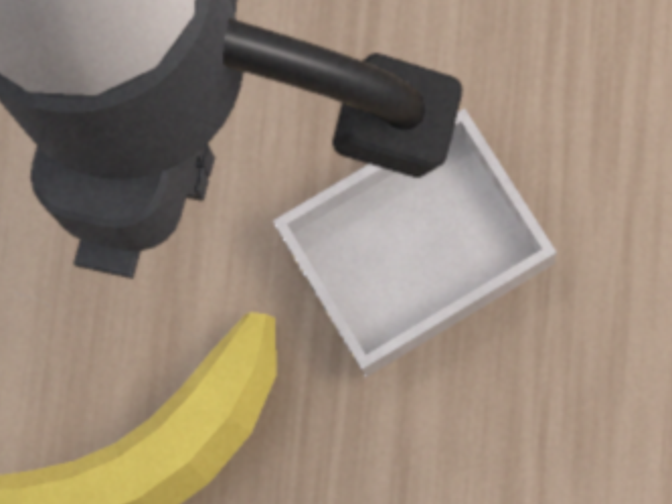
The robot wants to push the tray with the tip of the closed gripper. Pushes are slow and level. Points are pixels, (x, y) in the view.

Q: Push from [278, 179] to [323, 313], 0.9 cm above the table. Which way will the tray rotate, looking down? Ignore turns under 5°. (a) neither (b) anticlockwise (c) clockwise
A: b
